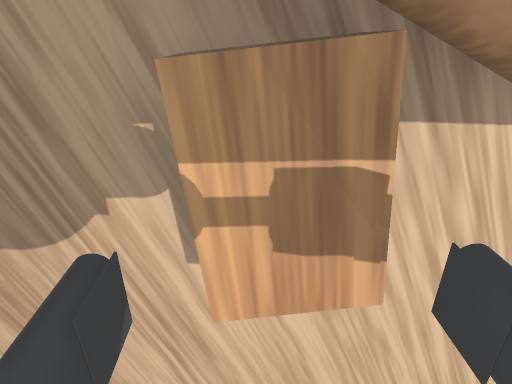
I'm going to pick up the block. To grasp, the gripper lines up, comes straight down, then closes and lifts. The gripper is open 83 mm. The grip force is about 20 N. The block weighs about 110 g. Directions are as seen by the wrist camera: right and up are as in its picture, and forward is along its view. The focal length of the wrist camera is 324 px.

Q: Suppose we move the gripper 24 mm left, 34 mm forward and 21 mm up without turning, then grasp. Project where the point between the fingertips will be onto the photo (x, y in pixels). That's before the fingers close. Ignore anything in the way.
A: (211, 201)

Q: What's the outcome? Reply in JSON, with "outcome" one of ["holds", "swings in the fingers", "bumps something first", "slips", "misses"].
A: {"outcome": "bumps something first"}

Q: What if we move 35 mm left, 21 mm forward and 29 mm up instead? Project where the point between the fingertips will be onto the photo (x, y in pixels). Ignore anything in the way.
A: (171, 177)

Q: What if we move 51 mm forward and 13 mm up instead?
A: (274, 217)

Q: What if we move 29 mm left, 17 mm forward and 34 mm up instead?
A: (189, 161)

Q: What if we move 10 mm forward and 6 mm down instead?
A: (282, 293)
